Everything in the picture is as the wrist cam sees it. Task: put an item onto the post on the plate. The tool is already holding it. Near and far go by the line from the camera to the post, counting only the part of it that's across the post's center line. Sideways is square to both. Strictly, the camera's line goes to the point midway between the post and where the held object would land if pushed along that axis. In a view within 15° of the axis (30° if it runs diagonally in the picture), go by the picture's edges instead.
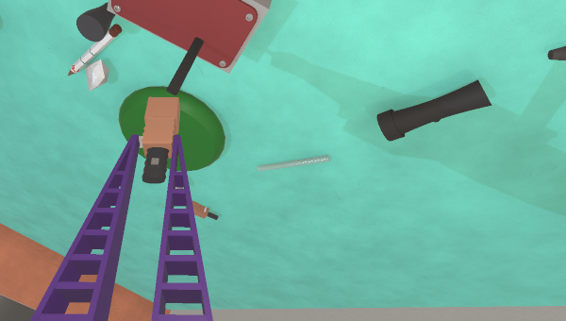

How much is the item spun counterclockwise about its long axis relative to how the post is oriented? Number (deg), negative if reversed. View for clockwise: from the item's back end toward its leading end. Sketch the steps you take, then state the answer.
Across its leading end, its midline runs from (149, 105) to (179, 105)
Matched to the post, that would run from (150, 101) to (179, 109)
So it's rolled about 22° counterclockwise
=> 22
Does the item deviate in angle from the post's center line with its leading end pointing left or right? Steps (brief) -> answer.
Leading end at (164, 105)
30 mm back along its center line: (158, 147)
If it were straight, that would be at (143, 145)
The difference has a component of 14.0 px right
At about 2.06 px/mm, that's 14.0 / 2.06 = 6.8 mm
Its back end leans asin(6.8 / 30) = 13° that way, so its leading end points left
=> left
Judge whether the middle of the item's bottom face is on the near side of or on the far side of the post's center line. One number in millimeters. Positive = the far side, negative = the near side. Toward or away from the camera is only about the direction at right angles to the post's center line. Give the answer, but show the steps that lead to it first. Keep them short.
Leading end at (164, 105), post at (171, 91)
Gap along the axis ≈ 12.1 mm
Pushed straight on, it lands at (172, 91)
Its miss has a component of 0.1 px to the near side
Scale that way ≈ 1.22 px/mm
Offset = 0.1 / 1.22 = 0.1 mm
=> -0.1
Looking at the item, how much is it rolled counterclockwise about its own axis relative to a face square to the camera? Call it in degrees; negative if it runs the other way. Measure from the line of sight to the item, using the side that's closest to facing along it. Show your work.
Across its leading end, its midline runs from (149, 105) to (179, 105)
Square to the camera, that would run from (149, 103) to (179, 107)
So it's rolled about 11° counterclockwise
=> 11
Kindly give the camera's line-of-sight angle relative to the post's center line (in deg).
45°
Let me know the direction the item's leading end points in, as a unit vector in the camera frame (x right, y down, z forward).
[0.00, -0.72, 0.69]
